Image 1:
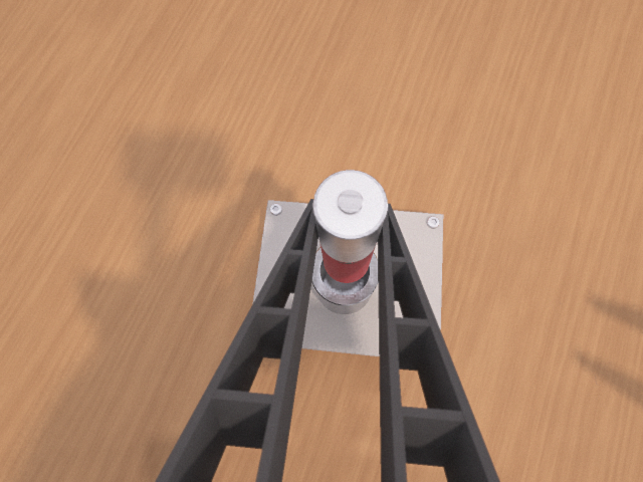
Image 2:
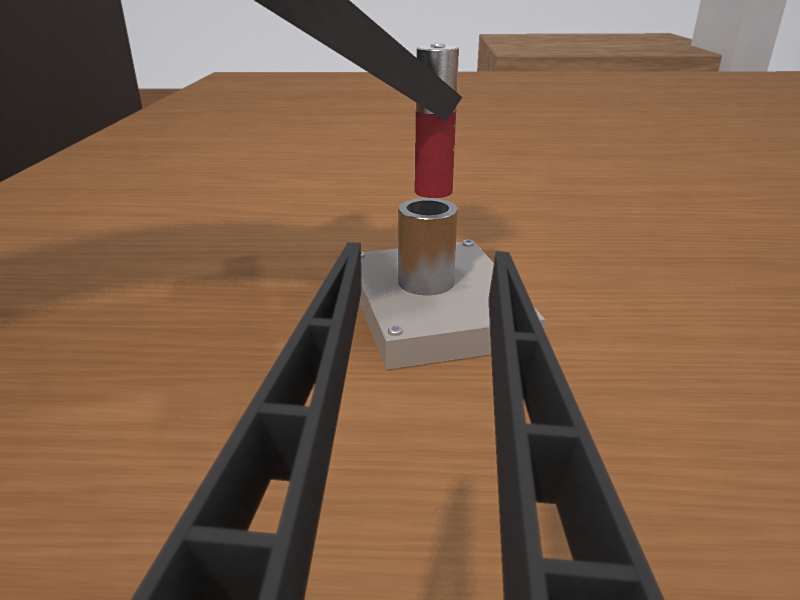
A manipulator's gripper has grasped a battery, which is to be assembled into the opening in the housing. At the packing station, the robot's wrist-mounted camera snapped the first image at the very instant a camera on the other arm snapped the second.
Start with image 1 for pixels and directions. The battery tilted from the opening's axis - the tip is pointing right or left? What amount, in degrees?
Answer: 0.0°

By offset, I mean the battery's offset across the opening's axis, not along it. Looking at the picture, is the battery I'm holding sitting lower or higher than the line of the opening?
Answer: higher

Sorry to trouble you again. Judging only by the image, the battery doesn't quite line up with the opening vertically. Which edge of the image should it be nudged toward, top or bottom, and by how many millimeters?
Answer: Bottom, 2.5 mm
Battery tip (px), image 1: x=346, y=260
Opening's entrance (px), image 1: x=344, y=270
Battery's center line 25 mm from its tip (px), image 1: x=347, y=244
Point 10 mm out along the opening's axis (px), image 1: x=345, y=265
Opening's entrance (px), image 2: x=427, y=207
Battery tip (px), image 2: x=433, y=192
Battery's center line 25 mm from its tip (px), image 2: x=435, y=140
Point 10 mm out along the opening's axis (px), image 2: x=428, y=187
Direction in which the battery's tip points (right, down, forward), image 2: [0.01, 0.88, 0.48]
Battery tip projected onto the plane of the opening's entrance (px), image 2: x=433, y=207
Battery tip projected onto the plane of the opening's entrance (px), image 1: x=346, y=264
